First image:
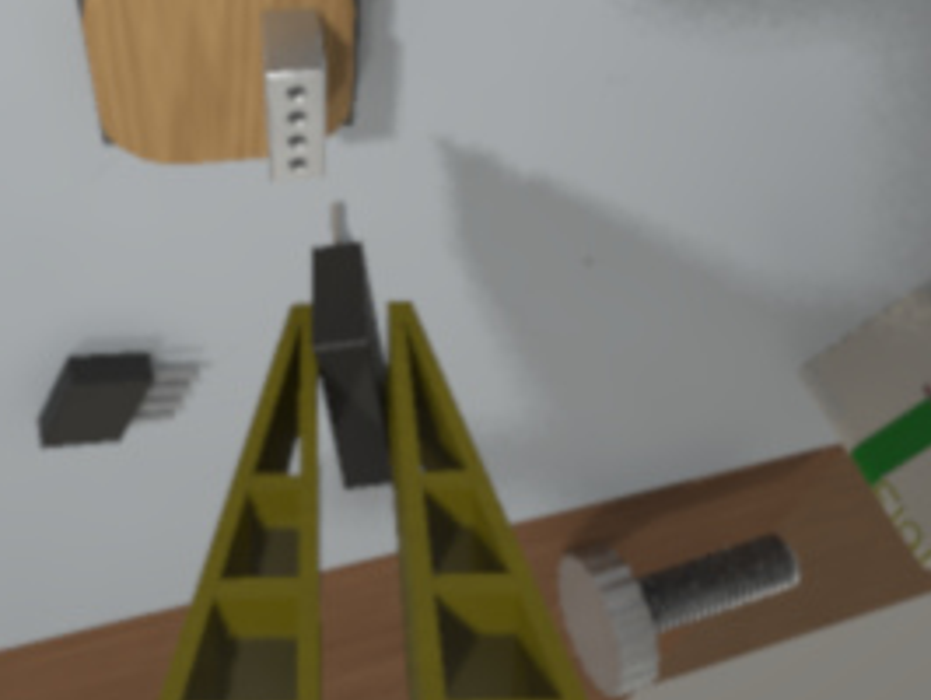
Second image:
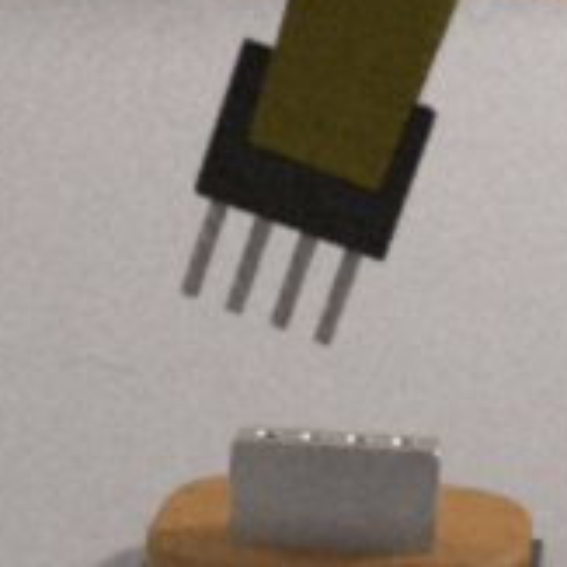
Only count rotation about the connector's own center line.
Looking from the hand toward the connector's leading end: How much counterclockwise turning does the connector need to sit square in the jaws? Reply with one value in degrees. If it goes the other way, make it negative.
-9
